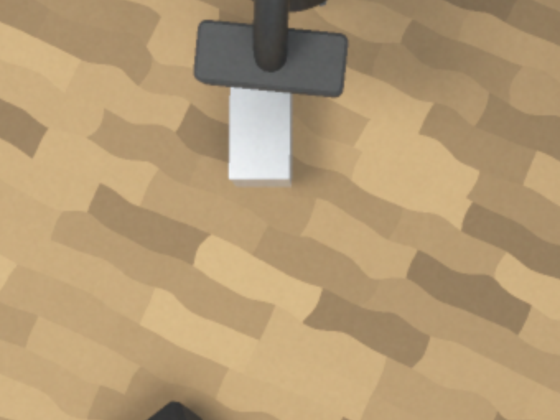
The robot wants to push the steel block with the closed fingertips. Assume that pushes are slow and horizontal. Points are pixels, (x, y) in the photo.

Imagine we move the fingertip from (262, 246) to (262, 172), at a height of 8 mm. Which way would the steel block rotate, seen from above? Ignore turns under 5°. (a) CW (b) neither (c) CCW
b
